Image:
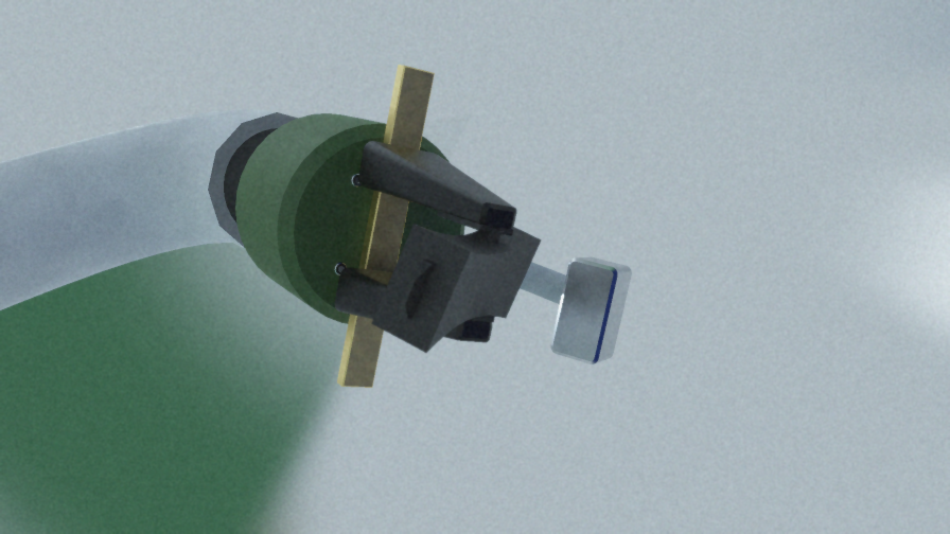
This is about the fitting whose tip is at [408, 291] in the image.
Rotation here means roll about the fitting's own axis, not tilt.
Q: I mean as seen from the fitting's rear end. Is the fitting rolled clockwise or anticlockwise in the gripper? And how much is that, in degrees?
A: 12° anticlockwise

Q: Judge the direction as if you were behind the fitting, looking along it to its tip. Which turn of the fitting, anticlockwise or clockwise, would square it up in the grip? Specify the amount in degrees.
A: 12° clockwise

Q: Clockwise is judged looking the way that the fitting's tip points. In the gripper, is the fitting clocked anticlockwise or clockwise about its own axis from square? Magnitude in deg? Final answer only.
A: 12° anticlockwise

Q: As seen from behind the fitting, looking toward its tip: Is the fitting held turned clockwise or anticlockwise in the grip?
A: anticlockwise
